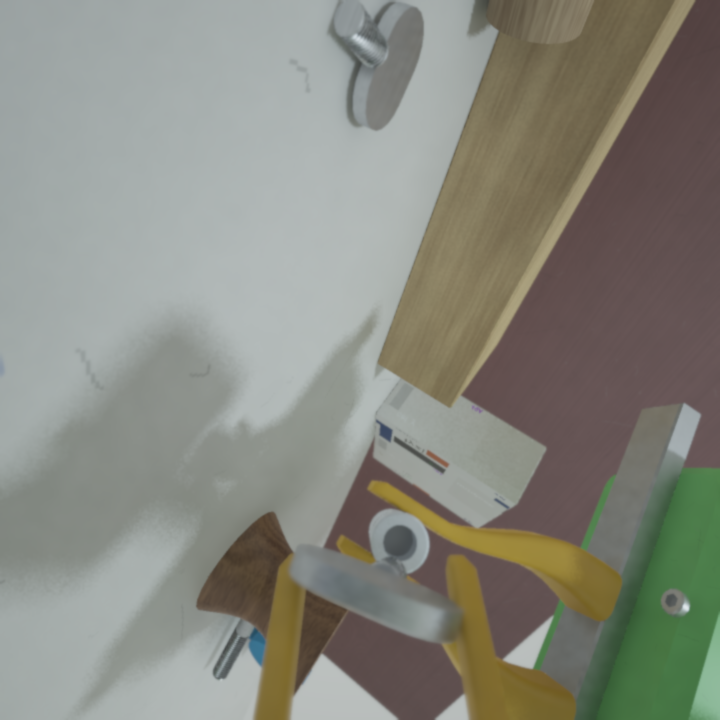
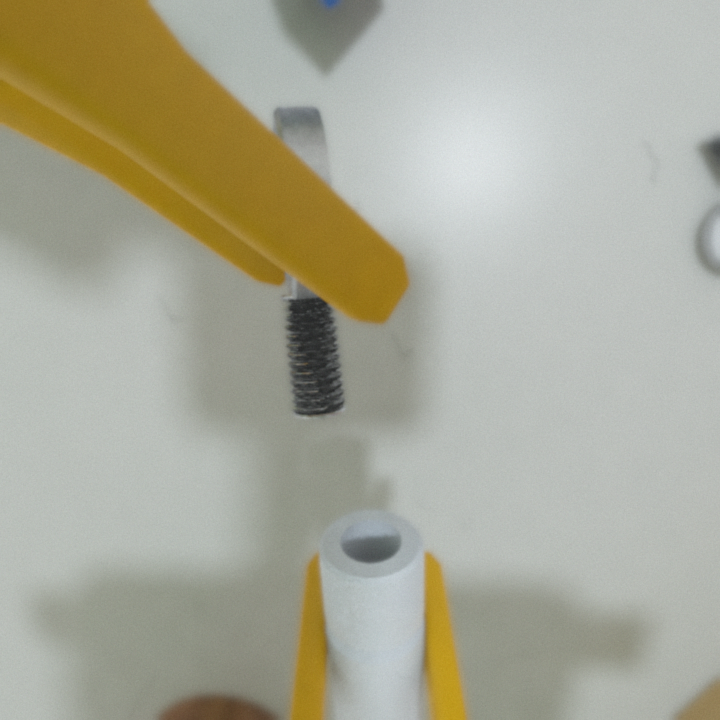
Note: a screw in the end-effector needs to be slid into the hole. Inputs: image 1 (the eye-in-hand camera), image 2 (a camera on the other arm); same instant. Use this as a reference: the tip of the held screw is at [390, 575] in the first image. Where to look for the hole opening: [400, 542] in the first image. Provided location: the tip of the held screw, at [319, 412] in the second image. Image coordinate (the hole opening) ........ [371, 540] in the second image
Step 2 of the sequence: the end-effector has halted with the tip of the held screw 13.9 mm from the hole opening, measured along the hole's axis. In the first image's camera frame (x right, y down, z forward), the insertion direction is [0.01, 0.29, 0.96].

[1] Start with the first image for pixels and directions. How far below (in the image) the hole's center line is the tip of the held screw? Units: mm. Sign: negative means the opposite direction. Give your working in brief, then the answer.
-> Leading end at [390, 575], hole at [400, 542]
Gap along the axis ≈ 13.9 mm
Pushed straight in, it lands at [386, 562]
Its miss has a component of 19.7 px toward the bottom of the picture
Scale that way ≈ 6.14 px/mm
Offset = 19.7 / 6.14 = 3.2 mm
So: 3.2
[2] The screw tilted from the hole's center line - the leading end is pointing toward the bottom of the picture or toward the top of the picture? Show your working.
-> Leading end at [390, 575]
20 mm back along its center line: [369, 593]
If it were straight, that would be at [401, 605]
The difference has a component of 11.5 px toward the top of the picture
At about 10.58 px/mm, that's 11.5 / 10.58 = 1.1 mm
Its tail end leans asin(1.1 / 20) = 3° that way, so its leading end points toward the bottom of the picture
So: Down
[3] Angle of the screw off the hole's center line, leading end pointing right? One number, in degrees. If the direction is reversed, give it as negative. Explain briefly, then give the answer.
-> Leading end at [390, 575]
20 mm back along its center line: [369, 593]
If it were straight, that would be at [401, 605]
The difference has a component of 31.2 px left
At about 9.54 px/mm, that's 31.2 / 9.54 = 3.3 mm
Its tail end leans asin(3.3 / 20) = 9° that way, so its leading end points right
So: 9
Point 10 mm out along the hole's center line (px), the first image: [405, 548]
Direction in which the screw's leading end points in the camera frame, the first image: [0.17, 0.34, 0.93]
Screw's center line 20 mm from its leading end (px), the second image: [295, 176]
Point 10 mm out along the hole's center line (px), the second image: [366, 451]
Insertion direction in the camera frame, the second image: [0.05, 0.94, 0.33]
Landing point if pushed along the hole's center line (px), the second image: [330, 537]
